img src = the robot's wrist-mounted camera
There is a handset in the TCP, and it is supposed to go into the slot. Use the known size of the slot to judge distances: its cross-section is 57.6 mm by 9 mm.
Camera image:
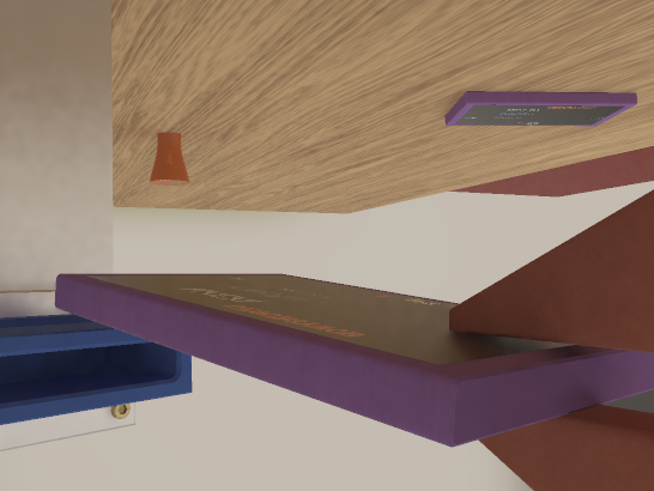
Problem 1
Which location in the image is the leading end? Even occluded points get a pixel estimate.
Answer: (181, 288)
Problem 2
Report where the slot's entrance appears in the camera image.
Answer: (58, 373)
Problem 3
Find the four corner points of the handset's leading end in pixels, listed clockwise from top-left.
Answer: (57, 275), (280, 274), (278, 299), (55, 306)
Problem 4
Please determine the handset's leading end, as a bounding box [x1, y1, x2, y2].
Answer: [55, 274, 280, 306]
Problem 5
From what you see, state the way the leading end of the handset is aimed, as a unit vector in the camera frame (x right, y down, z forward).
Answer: [-0.72, -0.08, 0.69]
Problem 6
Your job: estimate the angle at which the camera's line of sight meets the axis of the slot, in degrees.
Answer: 28.1 degrees
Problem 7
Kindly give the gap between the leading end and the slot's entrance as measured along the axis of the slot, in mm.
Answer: 6.5 mm
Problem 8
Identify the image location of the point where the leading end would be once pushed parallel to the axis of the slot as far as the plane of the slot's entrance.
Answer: (164, 289)
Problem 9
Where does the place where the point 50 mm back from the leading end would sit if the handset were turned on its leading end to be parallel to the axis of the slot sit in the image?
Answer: (350, 283)
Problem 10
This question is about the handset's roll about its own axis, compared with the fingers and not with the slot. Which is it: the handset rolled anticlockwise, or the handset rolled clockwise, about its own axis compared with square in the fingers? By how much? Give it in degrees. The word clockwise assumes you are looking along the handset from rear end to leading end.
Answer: Clockwise, 0.3 degrees
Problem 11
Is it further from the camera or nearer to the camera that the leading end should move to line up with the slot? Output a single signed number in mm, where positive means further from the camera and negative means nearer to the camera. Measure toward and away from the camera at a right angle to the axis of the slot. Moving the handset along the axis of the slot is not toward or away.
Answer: -23.5
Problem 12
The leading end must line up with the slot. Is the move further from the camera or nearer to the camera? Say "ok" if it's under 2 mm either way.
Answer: Nearer
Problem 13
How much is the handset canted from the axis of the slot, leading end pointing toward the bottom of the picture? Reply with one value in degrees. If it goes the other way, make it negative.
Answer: -8.2
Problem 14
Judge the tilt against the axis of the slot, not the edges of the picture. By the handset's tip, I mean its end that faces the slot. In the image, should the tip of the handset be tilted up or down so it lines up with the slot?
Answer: down
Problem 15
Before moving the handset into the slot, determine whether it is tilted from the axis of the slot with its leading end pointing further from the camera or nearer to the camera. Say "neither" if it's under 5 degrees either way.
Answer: Further
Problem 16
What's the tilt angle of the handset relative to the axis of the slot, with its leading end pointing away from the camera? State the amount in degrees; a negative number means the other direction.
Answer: +6.0
